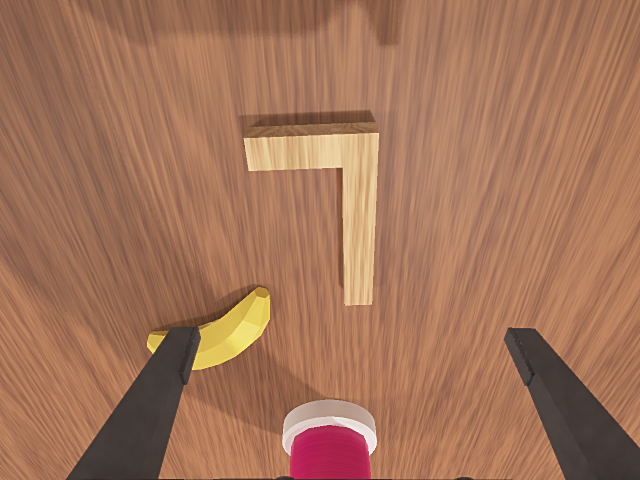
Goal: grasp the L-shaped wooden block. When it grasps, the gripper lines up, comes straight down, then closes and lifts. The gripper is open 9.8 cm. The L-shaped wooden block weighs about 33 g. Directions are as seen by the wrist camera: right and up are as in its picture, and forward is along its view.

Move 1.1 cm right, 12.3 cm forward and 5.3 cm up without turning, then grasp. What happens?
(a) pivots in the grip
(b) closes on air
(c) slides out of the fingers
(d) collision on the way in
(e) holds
e
